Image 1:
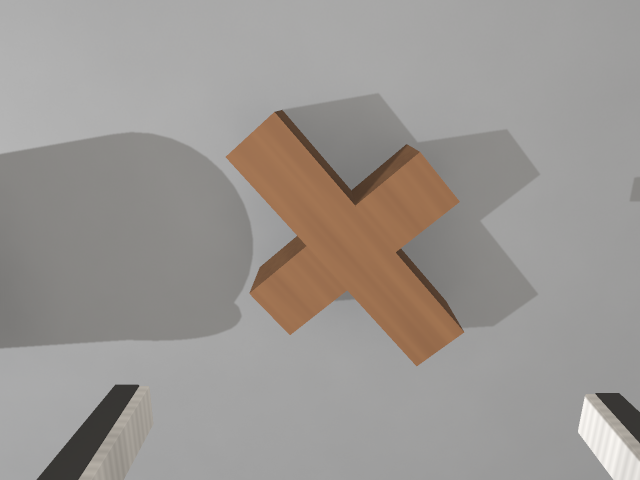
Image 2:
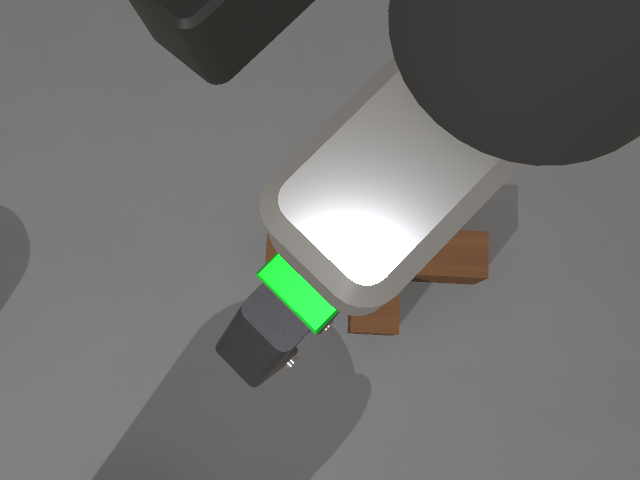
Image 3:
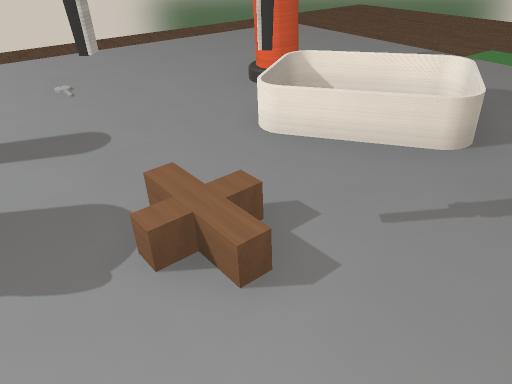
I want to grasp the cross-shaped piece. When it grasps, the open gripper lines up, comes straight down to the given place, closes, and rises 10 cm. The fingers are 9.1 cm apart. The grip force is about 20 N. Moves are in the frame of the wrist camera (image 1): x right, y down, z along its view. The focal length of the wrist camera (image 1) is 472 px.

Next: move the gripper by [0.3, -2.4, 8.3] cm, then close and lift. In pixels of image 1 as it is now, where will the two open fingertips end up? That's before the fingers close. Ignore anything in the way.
[236, 268] and [470, 272]

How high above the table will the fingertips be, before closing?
4.3 cm

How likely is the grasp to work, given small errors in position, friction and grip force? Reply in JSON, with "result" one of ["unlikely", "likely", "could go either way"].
{"result": "unlikely"}
